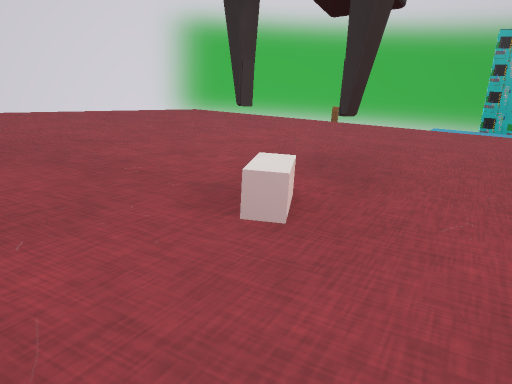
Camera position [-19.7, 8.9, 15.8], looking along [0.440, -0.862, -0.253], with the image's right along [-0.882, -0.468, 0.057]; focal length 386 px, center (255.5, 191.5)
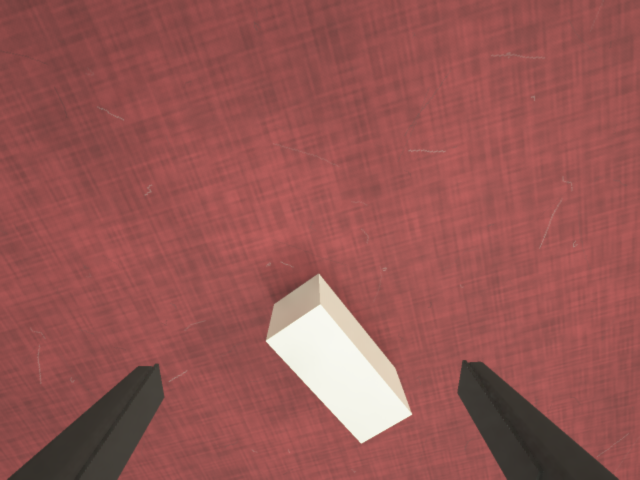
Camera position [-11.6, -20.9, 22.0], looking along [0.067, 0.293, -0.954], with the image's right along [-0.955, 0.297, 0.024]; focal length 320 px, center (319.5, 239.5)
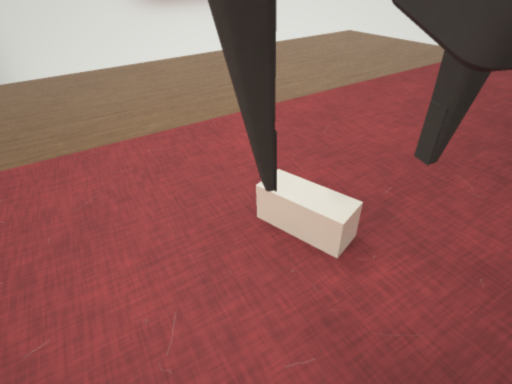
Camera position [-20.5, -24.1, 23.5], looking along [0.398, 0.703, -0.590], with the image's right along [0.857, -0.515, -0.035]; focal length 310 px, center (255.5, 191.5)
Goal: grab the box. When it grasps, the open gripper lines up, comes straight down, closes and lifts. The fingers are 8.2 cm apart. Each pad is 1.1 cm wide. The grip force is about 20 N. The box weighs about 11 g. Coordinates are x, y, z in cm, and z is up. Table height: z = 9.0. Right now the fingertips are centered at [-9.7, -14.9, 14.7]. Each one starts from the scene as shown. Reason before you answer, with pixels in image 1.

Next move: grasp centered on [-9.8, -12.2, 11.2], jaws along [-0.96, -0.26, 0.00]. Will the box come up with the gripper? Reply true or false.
Open fingertips: [207, 162] and [338, 176]
Their height above the table: 2.2 cm
Way in: clear.
The fingers overlap it by 0.5 cm from their tips.
Width at the pads: 2.5 cm
Once gripped, the pads press on it head-on.
Weight: about 11 g
Center of mass: [270, 183], 0.3 cm horizontally from the middle of where it's gripped
The pads can hold that.
Answer: true

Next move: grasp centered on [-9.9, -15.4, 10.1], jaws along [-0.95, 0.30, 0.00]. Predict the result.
Open fingertips: [248, 168] and [339, 192]
Their height above the table: 1.1 cm
Way in: clear.
The fingers overlap it by 1.7 cm from their tips.
They meet a corner or a slope.
That's too steep for friction to hold.
Answer: It slips out as the fingers close.

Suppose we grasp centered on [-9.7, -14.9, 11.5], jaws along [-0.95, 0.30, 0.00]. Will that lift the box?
Open fingertips: [244, 150] and [337, 170]
Their height above the table: 2.5 cm
Way in: clear.
The fingers overlap it by 0.3 cm from their tips.
They meet a corner or a slope.
That's too steep for friction to hold.
Answer: No.

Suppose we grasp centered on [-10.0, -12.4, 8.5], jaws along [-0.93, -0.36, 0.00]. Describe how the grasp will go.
Open fingertips: [207, 206] and [336, 218]
Their height above the table: -0.5 cm
Way in: a finger hits the table at [337, 208].
Answer: A finger hits the table on the way in.

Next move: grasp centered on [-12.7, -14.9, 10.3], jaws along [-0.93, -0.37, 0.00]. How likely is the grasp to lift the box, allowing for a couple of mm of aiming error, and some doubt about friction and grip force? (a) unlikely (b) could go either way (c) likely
Open fingertips: [264, 178] and [392, 189]
Their height above the table: 1.3 cm
Way in: a finger hits the box at [264, 157].
Answer: a

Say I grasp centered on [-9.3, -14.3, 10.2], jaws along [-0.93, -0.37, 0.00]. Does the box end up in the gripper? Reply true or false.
Open fingertips: [215, 173] and [336, 182]
Their height above the table: 1.2 cm
Way in: clear.
The fingers overlap it by 1.5 cm from their tips.
Width at the pads: 2.5 cm
Once gripped, the pads press on it head-on.
Weight: about 11 g
Center of mass: [270, 183], 2.4 cm horizontally from the middle of where it's gripped
The pads can hold that.
Answer: true
